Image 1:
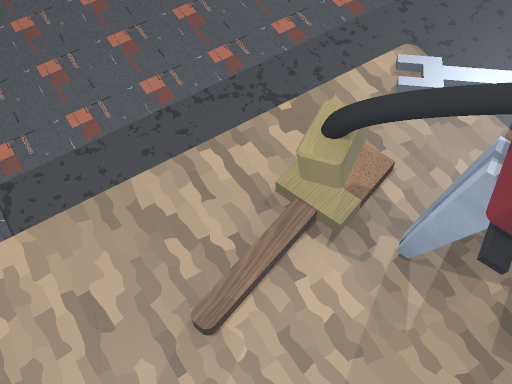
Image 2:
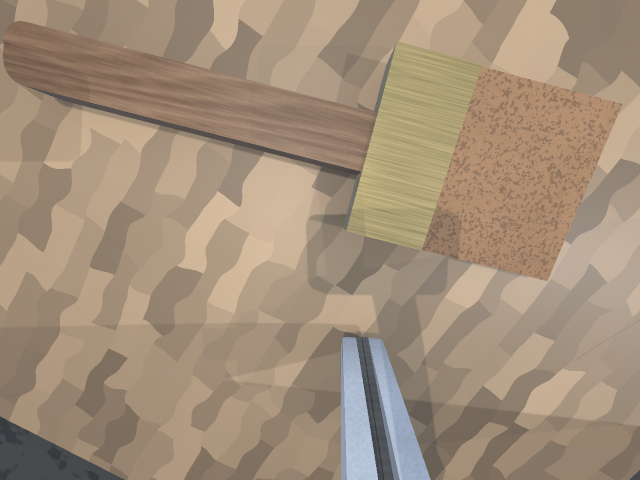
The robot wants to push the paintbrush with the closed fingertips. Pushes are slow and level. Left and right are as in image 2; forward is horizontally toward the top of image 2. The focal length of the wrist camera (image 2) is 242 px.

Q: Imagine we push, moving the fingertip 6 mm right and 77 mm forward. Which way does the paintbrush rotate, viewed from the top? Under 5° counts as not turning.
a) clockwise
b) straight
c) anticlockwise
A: c

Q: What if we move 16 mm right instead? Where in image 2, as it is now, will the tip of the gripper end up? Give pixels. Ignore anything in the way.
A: (402, 344)

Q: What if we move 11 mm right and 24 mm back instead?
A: (387, 398)

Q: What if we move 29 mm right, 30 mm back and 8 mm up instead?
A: (437, 431)
